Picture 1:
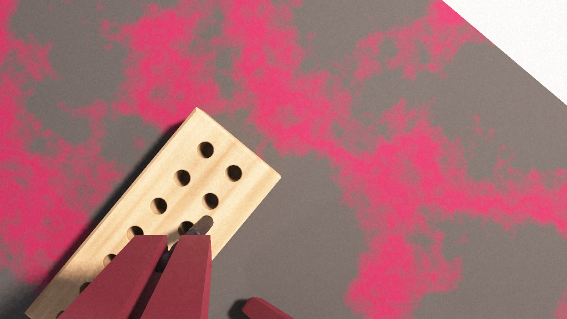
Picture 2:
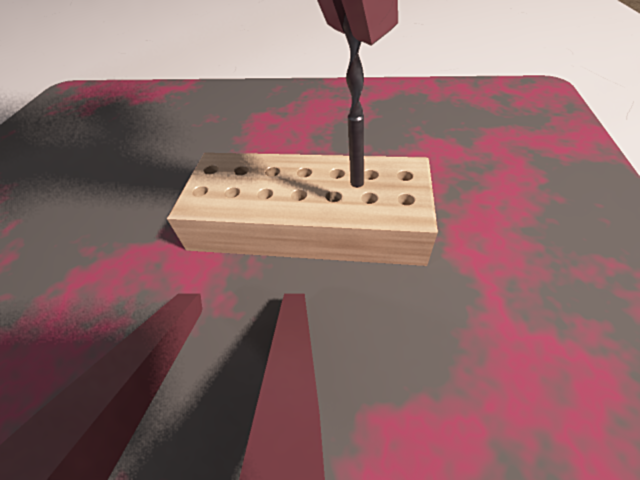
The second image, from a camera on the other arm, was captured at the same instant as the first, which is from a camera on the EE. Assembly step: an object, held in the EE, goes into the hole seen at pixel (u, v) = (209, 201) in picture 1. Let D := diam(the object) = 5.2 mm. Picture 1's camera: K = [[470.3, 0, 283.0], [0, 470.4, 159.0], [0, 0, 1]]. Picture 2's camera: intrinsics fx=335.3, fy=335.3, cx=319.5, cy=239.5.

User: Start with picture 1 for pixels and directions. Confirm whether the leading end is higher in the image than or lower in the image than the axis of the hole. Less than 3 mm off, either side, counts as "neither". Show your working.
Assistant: Leading end at (206, 221), hole at (209, 201)
Gap along the axis ≈ 10.8 mm
Pushed straight in, it lands at (210, 217)
Its miss has a component of 16.4 px toward the bottom of the picture
Scale that way ≈ 2.51 px/mm
Offset = 16.4 / 2.51 = 6.5 mm
Final answer: lower
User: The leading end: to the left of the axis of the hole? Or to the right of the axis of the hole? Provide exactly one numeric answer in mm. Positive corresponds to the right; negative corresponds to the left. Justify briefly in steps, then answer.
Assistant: Leading end at (206, 221), hole at (209, 201)
Gap along the axis ≈ 10.8 mm
Pushed straight in, it lands at (210, 217)
Its miss has a component of 0.7 px to the right
Scale that way ≈ 2.52 px/mm
Offset = 0.7 / 2.52 = 0.3 mm
Final answer: +0.3
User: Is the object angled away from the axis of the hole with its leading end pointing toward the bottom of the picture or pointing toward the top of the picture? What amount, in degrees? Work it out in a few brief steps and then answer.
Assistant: Leading end at (206, 221)
50 mm back along its center line: (176, 254)
If it were straight, that would be at (181, 249)
The difference has a component of 5.2 px toward the bottom of the picture
At about 3.71 px/mm, that's 5.2 / 3.71 = 1.4 mm
Its back end leans asin(1.4 / 50) = 2° that way, so its leading end points toward the top of the picture
Final answer: 2° up
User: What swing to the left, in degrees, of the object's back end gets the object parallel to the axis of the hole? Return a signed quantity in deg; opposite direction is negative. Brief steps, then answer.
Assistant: Leading end at (206, 221)
50 mm back along its center line: (176, 254)
If it were straight, that would be at (181, 249)
The difference has a component of 4.6 px to the left
At about 3.74 px/mm, that's 4.6 / 3.74 = 1.2 mm
Its back end leans asin(1.2 / 50) = 1° that way, so its leading end points to the right
Final answer: -1
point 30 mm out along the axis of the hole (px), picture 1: (198, 211)
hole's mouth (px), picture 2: (369, 197)
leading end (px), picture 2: (357, 184)
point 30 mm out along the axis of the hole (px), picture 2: (373, 132)
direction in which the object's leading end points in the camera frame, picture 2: [0.10, 0.64, 0.76]
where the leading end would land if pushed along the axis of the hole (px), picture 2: (356, 204)
